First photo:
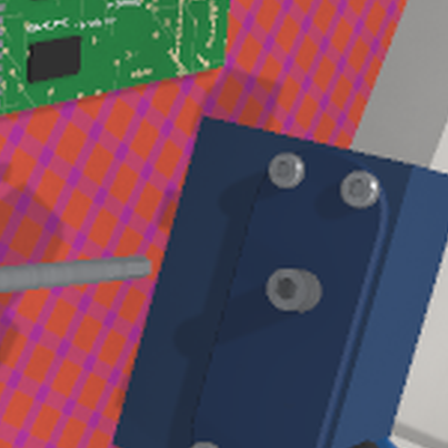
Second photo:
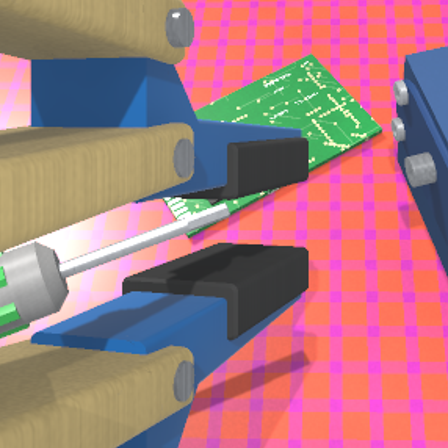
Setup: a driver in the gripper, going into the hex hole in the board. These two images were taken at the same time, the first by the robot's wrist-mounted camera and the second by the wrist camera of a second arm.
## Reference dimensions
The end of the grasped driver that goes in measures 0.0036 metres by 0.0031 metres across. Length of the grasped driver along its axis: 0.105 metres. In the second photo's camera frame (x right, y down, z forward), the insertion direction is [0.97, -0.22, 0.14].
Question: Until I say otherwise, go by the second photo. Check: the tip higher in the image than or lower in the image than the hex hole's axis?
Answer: Higher
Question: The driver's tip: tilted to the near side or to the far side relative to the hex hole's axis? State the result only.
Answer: Far side
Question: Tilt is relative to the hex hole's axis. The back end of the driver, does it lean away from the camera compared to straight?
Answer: No
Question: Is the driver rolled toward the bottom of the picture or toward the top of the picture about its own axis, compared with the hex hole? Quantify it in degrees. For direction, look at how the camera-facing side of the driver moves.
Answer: Hard to tell from this view: somewhere between 36° up and 1° up. A closer look or another angle would help.
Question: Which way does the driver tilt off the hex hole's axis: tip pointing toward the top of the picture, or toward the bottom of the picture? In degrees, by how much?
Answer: 7° up
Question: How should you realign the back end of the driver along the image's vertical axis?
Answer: Tilt it up
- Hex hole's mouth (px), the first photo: (286, 288)
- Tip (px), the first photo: (143, 266)
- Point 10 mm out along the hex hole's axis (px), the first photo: (255, 285)
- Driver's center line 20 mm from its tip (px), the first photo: (55, 274)
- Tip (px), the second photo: (228, 209)
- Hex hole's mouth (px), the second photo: (410, 172)
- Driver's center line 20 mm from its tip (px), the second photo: (144, 240)
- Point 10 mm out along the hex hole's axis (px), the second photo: (370, 181)
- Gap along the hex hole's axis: 44.1 mm
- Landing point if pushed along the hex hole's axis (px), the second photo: (408, 166)
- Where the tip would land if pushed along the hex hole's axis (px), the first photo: (293, 285)
